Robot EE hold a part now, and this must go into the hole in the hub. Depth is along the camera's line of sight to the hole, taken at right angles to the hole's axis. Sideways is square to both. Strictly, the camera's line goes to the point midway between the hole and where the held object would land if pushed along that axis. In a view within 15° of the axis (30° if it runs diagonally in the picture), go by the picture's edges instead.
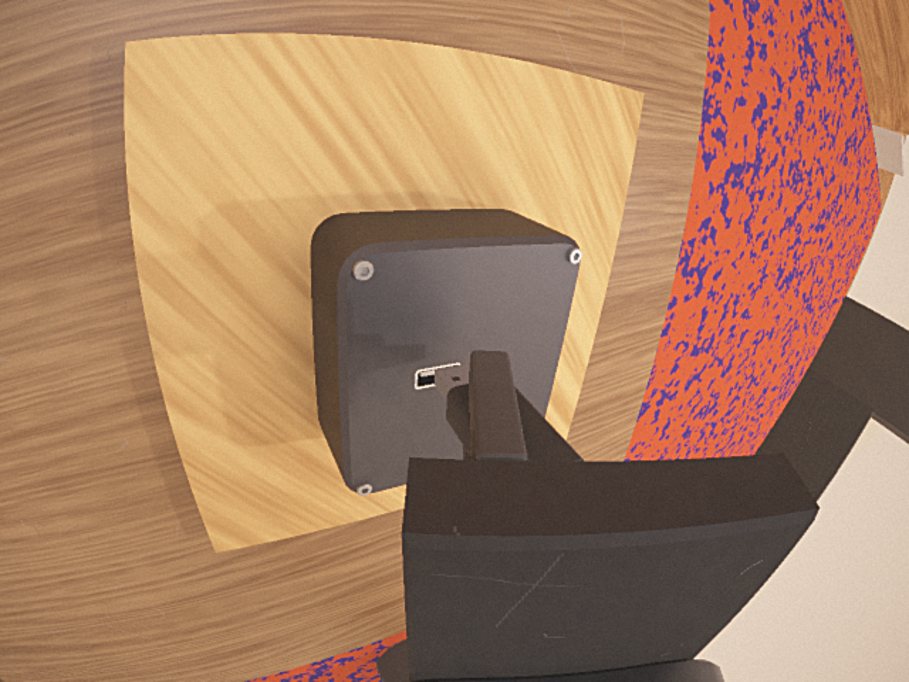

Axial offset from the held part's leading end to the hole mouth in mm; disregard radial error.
9.5 mm
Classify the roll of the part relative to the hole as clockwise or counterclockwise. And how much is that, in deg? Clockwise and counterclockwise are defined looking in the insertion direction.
3 deg counterclockwise
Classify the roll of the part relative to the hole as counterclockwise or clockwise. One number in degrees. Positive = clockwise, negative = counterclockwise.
-3
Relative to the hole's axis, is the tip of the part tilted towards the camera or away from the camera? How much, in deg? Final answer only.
4 deg away
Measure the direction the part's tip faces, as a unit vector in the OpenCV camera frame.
[-0.39, -0.45, 0.80]
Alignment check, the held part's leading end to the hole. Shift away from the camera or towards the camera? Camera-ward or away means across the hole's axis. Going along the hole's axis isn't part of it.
away
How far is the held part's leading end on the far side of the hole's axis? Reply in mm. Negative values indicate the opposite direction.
-5.2
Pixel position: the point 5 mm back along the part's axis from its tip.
[464, 383]
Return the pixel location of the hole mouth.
[437, 375]
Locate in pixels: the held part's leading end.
[456, 372]
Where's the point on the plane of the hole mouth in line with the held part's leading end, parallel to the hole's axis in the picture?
[439, 354]
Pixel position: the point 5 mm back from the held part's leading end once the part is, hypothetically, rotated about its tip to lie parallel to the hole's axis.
[465, 383]
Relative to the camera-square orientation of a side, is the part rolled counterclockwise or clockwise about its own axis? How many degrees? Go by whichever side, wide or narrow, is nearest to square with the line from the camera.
34 deg clockwise
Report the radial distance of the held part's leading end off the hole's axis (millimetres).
6.6
